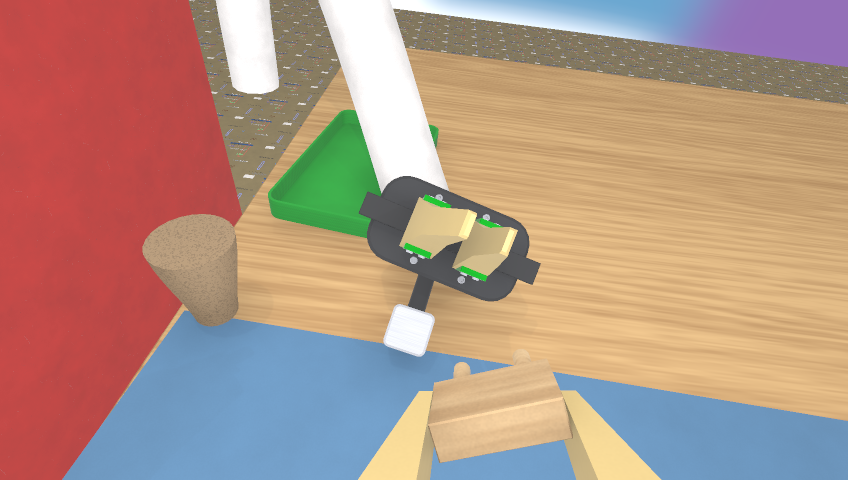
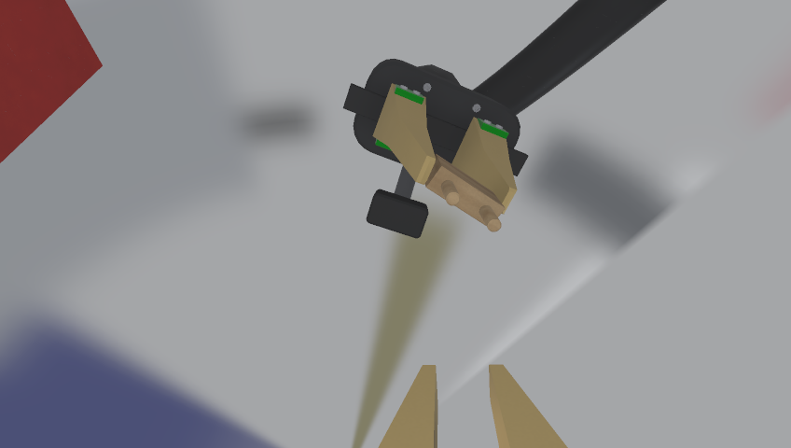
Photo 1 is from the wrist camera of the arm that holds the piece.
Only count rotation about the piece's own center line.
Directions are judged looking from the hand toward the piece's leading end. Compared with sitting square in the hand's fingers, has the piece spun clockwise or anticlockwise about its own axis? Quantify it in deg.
12 degrees anticlockwise
